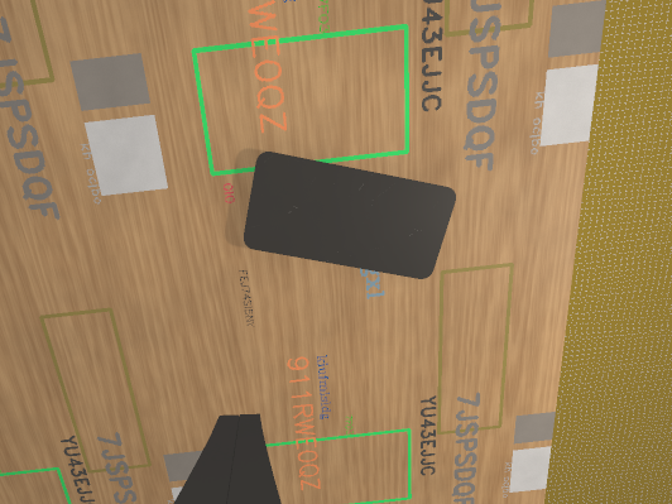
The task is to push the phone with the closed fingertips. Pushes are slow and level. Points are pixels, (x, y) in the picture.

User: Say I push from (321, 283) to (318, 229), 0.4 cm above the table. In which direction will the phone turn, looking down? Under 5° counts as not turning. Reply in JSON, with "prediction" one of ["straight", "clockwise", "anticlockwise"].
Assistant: {"prediction": "clockwise"}
